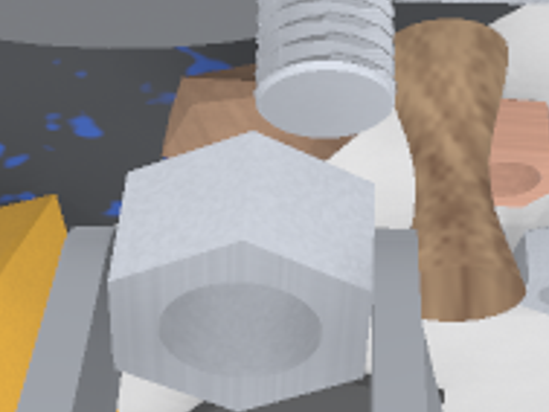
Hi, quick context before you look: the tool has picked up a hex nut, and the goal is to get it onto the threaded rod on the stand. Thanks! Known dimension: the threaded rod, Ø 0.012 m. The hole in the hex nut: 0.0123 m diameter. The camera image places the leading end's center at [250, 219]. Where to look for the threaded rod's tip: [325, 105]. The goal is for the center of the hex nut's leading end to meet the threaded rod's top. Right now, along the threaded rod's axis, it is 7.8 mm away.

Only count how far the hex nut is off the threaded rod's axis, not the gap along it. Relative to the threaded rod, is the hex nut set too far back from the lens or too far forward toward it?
Too far back from the lens, 4.6 mm.
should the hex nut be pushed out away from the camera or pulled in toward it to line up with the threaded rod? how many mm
pulled in toward the camera, 4.6 mm
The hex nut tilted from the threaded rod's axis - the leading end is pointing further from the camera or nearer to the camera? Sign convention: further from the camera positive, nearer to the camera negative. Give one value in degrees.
11
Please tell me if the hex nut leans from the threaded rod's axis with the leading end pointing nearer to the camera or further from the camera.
Further
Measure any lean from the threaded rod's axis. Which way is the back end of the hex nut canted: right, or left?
It's canted left.
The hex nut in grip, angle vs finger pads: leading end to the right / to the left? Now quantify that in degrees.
0°
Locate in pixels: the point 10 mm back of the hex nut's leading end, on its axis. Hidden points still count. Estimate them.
[240, 329]
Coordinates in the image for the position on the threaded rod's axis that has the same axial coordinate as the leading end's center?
[325, 192]
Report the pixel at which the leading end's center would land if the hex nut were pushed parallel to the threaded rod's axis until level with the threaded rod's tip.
[254, 133]
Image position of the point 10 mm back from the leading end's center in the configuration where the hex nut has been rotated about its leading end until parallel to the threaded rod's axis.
[245, 341]
